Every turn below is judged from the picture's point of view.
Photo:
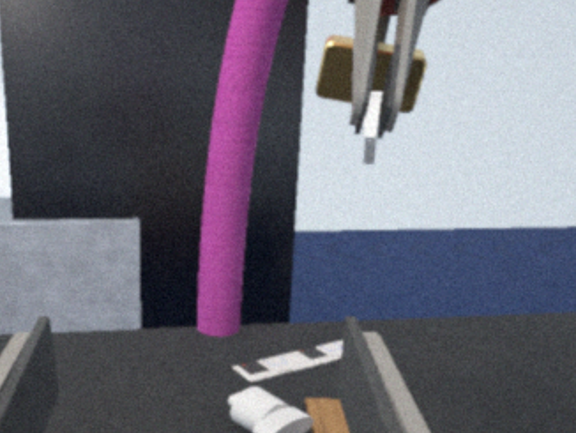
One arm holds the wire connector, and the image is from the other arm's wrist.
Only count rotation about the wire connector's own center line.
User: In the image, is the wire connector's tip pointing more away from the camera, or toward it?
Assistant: toward

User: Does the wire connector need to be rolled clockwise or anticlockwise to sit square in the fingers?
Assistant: clockwise
